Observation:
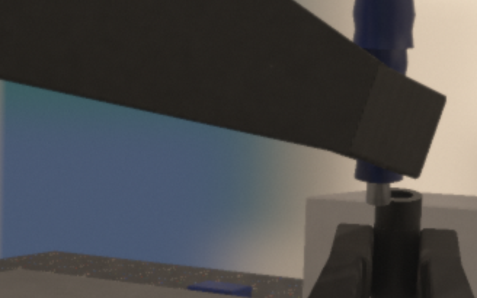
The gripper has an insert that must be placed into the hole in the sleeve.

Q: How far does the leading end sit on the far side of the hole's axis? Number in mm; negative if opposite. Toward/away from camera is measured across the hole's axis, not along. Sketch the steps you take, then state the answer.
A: Leading end at (377, 202), hole at (399, 194)
Gap along the axis ≈ 0.2 mm
Pushed straight in, it lands at (377, 203)
Its miss has a component of 10.4 px towards the camera
Scale that way ≈ 1.46 px/mm
Offset = 10.4 / 1.46 = 7.1 mm
=> -7.1
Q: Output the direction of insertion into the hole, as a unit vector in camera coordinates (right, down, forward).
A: [-0.05, 0.96, 0.27]
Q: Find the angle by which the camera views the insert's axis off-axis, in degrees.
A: 74°
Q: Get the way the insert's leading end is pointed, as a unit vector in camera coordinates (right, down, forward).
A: [-0.04, 0.97, 0.25]
